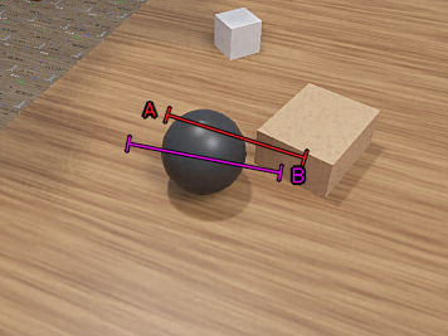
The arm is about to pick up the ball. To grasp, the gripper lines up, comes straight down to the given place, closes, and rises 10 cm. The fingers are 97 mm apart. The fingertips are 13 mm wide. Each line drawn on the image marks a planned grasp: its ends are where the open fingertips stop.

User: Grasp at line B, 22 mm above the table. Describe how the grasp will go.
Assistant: It's held firmly, and lifts cleanly.
